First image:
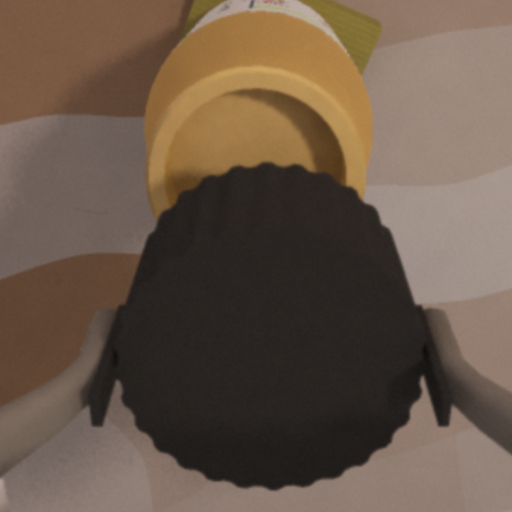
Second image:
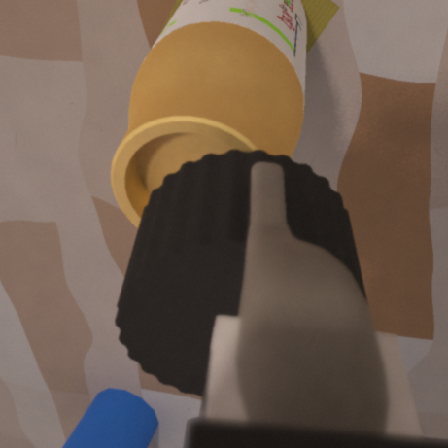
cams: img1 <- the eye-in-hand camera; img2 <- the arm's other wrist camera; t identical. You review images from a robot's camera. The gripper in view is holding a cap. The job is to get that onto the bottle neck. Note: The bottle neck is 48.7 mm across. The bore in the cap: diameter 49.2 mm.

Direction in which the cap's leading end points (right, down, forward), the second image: [0.01, -0.62, 0.78]
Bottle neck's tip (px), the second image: (192, 192)
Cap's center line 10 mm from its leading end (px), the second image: (245, 265)
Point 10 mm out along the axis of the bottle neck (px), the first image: (254, 193)
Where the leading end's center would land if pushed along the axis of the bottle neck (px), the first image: (270, 254)
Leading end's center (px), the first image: (270, 286)
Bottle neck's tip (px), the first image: (255, 180)
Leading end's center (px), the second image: (245, 237)

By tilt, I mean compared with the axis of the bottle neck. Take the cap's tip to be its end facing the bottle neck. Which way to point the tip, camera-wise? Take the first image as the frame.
Away from the camera.

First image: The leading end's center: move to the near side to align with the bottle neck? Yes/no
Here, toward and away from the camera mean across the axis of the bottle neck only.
Yes

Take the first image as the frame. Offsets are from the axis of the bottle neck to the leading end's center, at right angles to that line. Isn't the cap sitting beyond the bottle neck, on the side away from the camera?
Yes
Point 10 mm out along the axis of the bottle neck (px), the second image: (186, 214)
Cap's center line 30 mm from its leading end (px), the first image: (270, 367)
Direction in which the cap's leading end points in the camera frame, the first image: [0.00, -0.46, 0.89]

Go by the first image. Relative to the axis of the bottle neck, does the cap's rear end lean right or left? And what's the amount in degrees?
0°
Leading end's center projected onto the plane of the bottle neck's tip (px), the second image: (252, 194)

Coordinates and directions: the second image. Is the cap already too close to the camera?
Yes

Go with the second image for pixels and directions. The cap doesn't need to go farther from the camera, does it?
Yes, it does.
